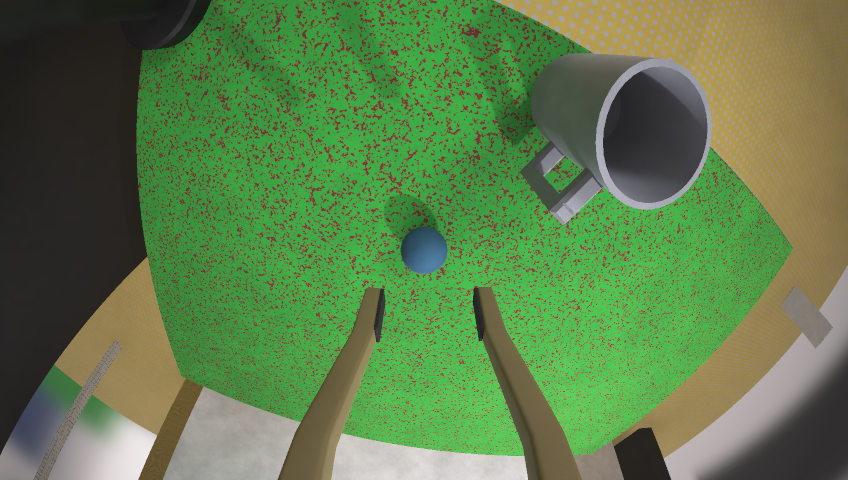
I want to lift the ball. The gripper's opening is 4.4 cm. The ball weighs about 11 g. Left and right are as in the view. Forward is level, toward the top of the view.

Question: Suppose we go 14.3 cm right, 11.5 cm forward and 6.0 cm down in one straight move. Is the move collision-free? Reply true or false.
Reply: false
